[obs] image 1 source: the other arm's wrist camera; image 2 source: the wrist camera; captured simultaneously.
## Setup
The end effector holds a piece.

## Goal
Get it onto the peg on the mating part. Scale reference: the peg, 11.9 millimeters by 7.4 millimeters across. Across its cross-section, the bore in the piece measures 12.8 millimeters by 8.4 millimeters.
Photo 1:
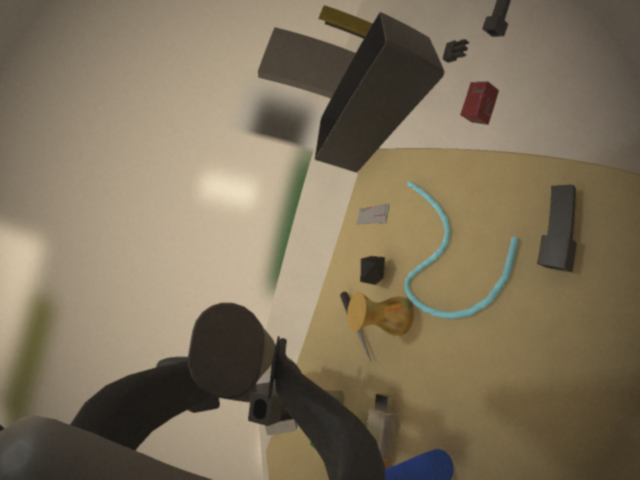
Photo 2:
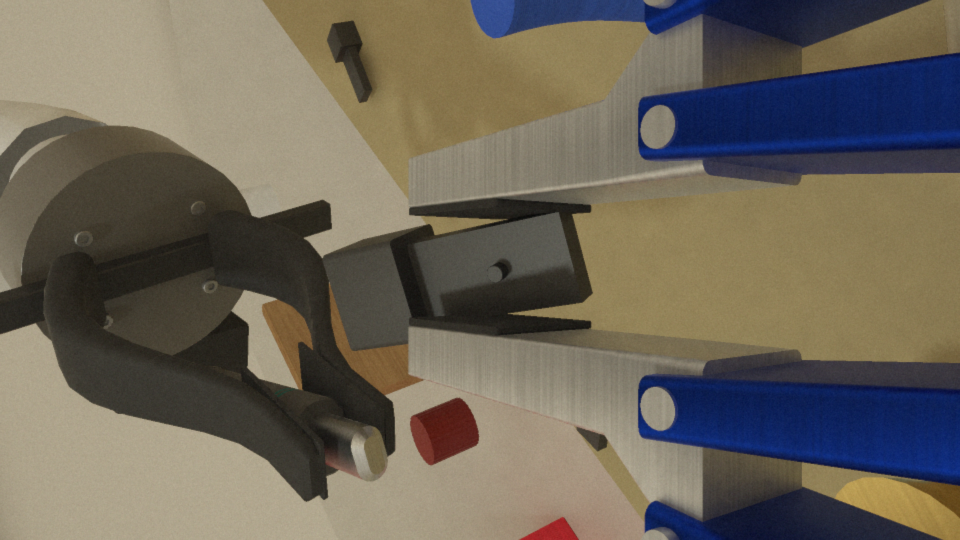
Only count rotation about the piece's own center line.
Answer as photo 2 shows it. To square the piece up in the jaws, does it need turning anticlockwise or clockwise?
clockwise

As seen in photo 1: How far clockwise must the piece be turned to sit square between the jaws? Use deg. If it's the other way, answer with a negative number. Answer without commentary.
-16

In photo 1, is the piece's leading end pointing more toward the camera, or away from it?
toward
